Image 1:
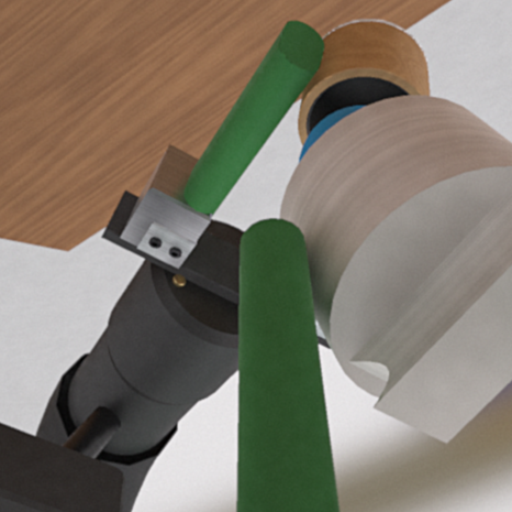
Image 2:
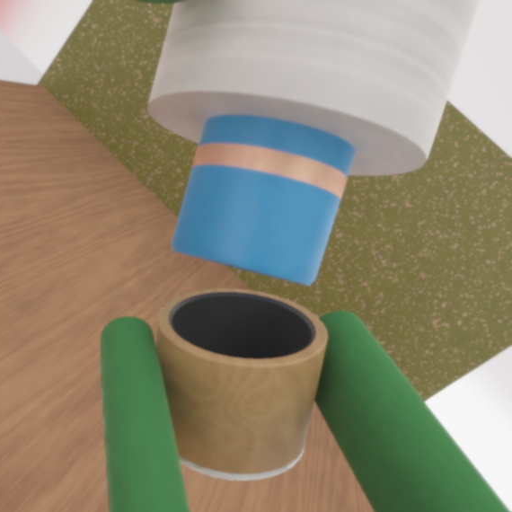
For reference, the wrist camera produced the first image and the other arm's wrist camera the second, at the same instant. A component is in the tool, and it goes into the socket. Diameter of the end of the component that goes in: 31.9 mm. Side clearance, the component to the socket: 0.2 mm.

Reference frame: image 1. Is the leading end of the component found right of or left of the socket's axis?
left
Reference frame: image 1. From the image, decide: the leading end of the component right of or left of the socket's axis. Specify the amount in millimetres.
left, 2.9 mm
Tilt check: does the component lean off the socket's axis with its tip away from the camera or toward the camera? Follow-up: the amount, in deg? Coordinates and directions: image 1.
away, 9°
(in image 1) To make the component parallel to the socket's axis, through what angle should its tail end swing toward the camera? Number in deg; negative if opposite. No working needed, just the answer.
-9
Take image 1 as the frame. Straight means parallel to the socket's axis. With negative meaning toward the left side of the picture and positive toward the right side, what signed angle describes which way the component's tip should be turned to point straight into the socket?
+23°
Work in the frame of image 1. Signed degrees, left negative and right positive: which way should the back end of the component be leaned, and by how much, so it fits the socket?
-23°
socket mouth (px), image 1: (364, 128)
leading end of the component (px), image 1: (351, 157)
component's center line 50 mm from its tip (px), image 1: (433, 256)
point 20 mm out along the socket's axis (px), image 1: (361, 169)
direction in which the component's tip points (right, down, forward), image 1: [-0.27, -0.49, 0.83]
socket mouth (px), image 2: (240, 321)
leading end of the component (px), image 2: (239, 267)
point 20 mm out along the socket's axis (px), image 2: (250, 242)
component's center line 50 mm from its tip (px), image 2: (307, 37)
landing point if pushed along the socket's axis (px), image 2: (232, 325)
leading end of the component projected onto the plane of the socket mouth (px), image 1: (353, 128)
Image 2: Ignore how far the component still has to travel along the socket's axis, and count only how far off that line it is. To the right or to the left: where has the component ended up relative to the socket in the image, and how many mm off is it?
To the left, 1.8 mm
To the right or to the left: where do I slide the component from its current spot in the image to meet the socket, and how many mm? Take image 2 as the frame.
To the right, 1.8 mm
